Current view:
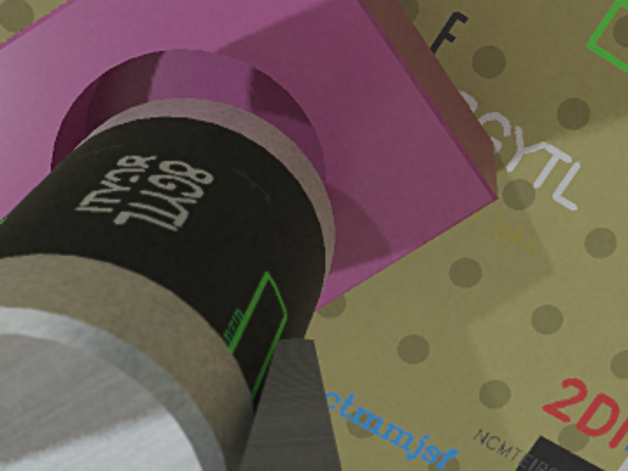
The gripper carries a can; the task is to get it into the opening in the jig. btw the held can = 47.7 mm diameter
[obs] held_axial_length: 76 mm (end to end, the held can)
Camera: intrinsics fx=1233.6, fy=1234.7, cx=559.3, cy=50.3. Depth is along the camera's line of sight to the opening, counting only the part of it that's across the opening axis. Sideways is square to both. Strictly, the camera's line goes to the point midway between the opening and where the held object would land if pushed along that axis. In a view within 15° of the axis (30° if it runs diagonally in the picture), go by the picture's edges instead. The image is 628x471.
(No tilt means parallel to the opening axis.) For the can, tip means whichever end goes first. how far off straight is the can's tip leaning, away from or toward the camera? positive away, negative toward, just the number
-4°
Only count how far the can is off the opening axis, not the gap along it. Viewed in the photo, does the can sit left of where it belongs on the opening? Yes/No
No
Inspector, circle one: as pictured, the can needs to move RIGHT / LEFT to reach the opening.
Left
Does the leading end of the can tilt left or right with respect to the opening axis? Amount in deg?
2° right
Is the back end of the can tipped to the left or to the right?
left
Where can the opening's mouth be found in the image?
[190, 180]
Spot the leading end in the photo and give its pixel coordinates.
[199, 224]
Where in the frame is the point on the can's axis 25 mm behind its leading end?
[154, 292]
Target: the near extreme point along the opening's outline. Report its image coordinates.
[254, 67]
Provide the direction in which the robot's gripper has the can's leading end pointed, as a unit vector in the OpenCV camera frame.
[-0.01, -0.28, 0.96]
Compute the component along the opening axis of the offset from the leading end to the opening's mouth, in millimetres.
19.3
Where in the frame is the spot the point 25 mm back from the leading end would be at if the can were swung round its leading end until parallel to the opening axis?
[165, 286]
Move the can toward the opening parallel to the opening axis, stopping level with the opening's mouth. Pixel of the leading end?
[220, 185]
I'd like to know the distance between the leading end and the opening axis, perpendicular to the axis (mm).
5.6
